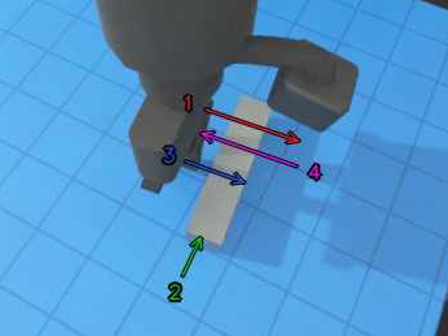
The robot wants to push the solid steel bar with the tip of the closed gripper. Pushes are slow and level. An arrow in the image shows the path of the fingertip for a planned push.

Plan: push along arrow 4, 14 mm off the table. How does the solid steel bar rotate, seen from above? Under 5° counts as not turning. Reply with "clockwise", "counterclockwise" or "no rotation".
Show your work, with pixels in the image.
The push goes from [296, 166] to [202, 133].
In the image, it goes mostly left.
The center of mass is at [231, 171].
The push's line passes above the center of mass.
Pushing left, above the center of mass, turns it counterclockwise.
Answer: counterclockwise
